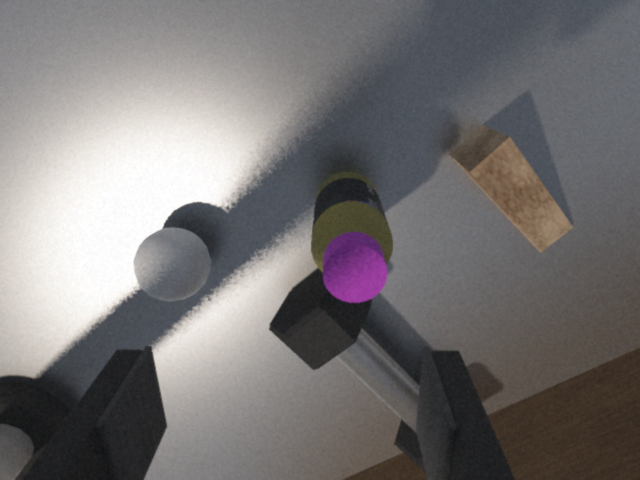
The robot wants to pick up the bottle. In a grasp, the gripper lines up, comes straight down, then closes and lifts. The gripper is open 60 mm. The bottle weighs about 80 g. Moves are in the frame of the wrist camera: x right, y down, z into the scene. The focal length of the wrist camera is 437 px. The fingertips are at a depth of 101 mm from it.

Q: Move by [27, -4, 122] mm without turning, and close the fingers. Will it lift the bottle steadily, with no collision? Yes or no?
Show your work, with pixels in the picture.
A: Open fingertips: [299, 298] and [417, 298]
Their height above the table: 75 mm
Way in: clear.
The fingers overlap it by 6 mm from their tips.
They meet a corner or a slope.
That's too steep for friction to hold.
Answer: No

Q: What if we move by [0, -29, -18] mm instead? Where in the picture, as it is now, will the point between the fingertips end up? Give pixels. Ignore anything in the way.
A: [282, 269]

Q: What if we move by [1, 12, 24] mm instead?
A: [298, 401]

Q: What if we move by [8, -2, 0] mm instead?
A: [324, 377]

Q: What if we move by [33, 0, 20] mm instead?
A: [412, 363]

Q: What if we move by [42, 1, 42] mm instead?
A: [426, 347]

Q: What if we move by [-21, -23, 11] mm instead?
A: [211, 285]

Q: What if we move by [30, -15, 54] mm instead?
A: [383, 294]
